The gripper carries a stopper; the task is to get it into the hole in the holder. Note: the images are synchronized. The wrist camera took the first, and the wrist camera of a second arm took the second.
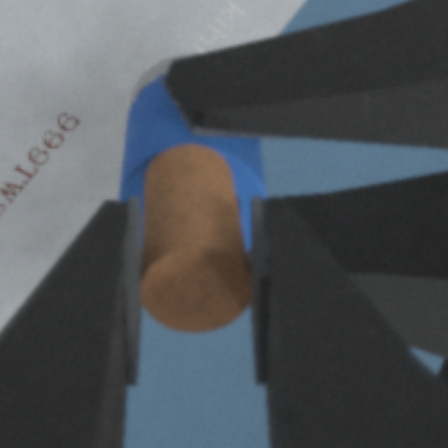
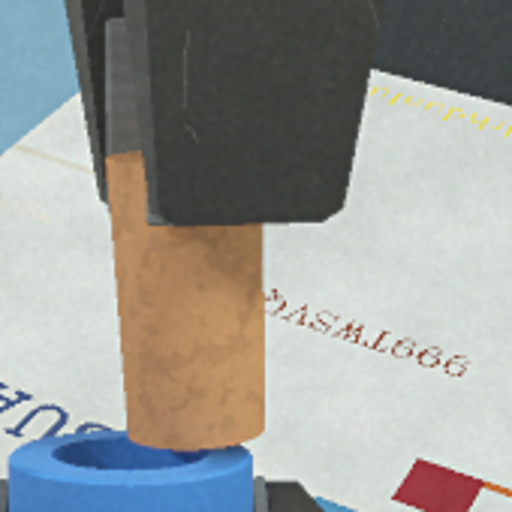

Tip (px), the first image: [188, 180]
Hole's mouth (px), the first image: [192, 211]
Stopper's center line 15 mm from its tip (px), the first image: [193, 241]
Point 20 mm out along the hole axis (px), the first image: [192, 289]
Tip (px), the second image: [196, 431]
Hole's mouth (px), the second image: [130, 453]
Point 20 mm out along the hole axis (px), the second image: [129, 237]
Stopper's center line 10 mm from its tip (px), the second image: [191, 326]
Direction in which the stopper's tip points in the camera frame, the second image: [0.05, 1.00, -0.03]
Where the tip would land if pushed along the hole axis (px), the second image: [196, 447]
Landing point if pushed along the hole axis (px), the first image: [188, 175]
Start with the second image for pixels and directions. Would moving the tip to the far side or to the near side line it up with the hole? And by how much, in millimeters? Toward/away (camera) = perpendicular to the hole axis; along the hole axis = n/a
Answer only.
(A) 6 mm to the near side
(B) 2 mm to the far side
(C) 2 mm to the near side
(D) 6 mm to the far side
C
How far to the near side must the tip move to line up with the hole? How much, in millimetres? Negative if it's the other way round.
2
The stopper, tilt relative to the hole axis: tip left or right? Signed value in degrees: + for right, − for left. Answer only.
2
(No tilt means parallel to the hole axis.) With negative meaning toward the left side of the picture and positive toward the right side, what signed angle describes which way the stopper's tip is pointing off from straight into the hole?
+2°
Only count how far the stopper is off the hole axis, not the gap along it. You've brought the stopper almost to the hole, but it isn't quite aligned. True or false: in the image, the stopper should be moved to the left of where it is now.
True
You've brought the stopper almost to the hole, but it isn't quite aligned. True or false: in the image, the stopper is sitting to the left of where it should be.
False
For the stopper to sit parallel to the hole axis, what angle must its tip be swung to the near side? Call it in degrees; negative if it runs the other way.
3
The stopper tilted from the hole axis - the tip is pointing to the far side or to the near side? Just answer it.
Far side
